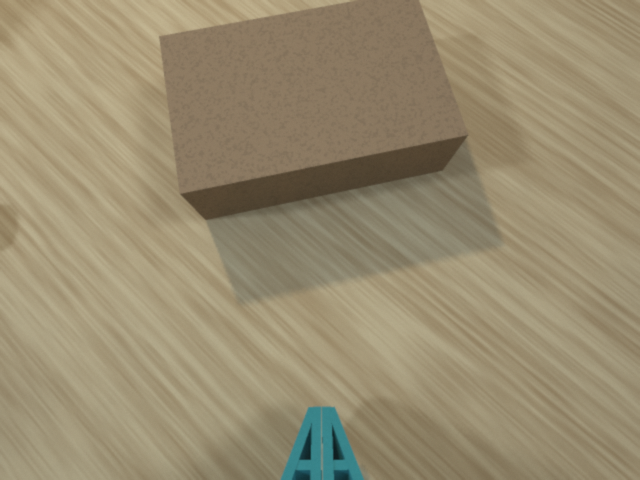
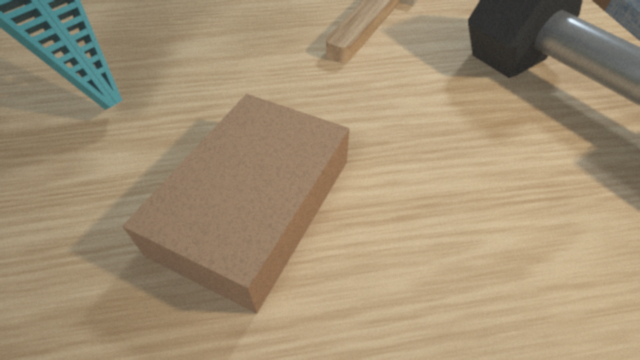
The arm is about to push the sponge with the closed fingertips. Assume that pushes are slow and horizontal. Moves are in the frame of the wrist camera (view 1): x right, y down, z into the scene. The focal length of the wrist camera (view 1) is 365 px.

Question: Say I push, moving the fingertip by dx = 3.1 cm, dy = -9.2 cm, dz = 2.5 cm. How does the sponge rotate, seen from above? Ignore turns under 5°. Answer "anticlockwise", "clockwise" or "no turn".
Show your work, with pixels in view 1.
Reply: The push goes from (321, 425) to (408, 132).
In view 1, it goes mostly up.
The center of mass is at (308, 107).
The push's line passes right of the center of mass.
Pushing up, right of the center of mass, turns it counterclockwise.
Answer: anticlockwise
